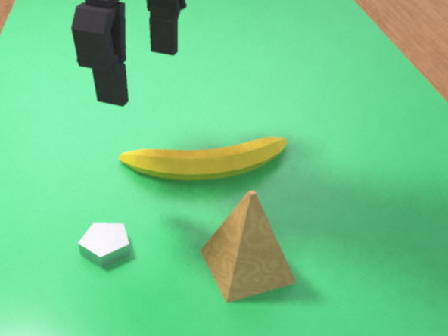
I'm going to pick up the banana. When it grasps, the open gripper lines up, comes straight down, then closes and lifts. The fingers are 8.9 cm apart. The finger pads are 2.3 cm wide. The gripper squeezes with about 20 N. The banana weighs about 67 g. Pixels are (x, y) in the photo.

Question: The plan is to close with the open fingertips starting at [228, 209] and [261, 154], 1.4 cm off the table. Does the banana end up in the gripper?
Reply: No.
